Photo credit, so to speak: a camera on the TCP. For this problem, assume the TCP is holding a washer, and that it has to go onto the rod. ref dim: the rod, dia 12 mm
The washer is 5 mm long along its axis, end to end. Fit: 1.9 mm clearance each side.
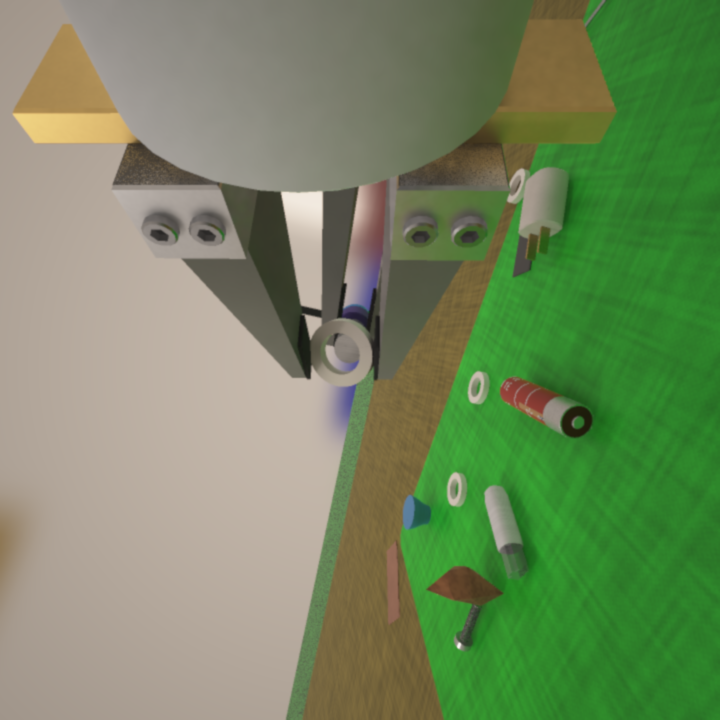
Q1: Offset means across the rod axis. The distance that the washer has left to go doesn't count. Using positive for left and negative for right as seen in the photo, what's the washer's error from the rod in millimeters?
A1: +1.6 mm

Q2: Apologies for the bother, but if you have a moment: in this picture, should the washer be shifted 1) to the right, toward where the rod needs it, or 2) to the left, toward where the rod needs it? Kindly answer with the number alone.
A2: 1

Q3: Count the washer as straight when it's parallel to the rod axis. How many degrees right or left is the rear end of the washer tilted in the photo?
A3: 18° left.

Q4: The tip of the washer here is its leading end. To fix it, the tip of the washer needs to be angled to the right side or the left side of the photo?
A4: It needs to be angled to the left side.

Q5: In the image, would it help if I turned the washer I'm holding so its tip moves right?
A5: No
